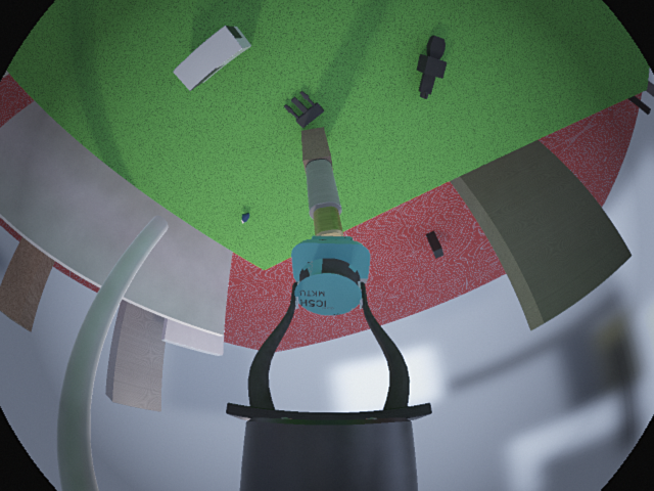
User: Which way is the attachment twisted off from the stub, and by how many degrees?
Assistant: Clockwise, 8°
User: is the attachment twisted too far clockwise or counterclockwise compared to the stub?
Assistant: clockwise
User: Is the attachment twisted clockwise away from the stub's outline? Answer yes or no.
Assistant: Yes
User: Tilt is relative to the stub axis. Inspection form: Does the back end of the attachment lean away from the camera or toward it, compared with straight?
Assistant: The back end leans 26° toward the camera.
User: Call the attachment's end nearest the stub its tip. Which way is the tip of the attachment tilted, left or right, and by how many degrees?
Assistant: Right, 7 degrees
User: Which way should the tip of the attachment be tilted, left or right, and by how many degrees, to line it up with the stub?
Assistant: Left, 7 degrees
